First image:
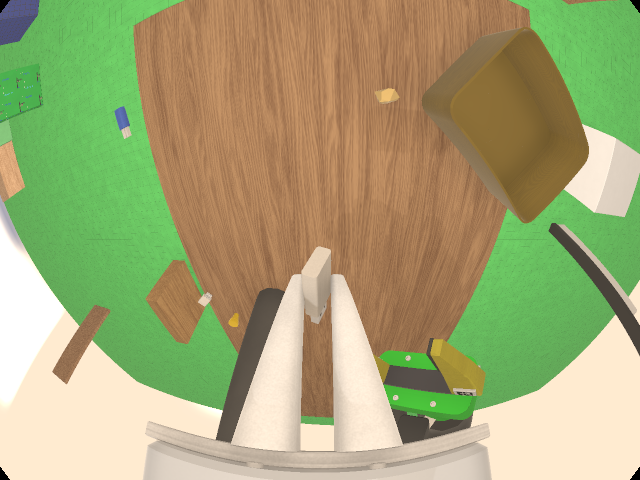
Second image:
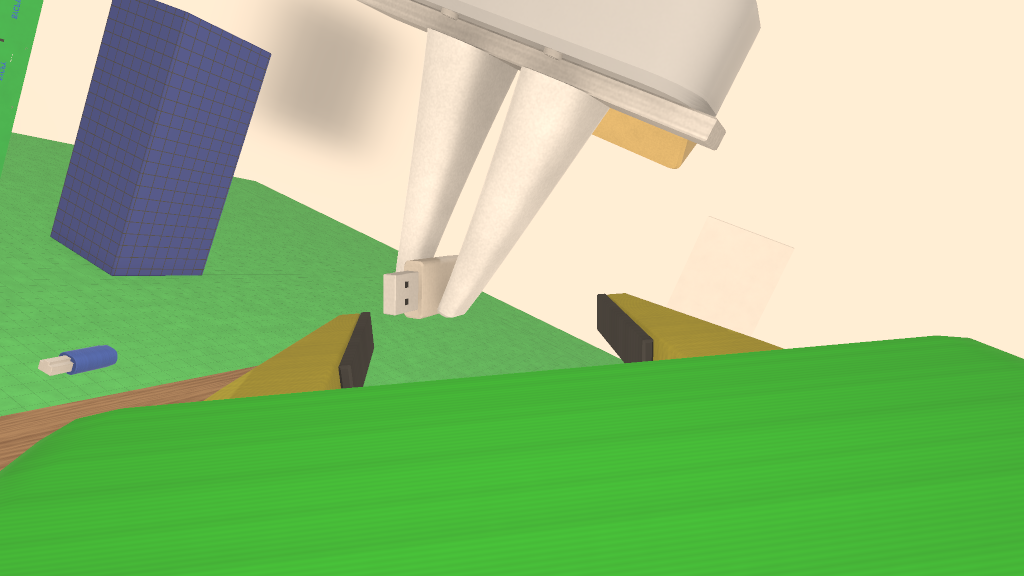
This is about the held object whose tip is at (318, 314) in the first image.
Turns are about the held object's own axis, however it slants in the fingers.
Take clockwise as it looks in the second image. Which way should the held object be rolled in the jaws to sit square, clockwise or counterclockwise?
Clockwise
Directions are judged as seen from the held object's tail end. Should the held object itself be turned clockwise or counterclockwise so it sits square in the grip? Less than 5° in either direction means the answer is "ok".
Counterclockwise
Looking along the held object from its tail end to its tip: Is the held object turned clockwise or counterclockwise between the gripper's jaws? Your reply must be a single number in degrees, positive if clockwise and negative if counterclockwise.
+23
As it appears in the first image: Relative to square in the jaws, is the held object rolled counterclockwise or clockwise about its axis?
Clockwise
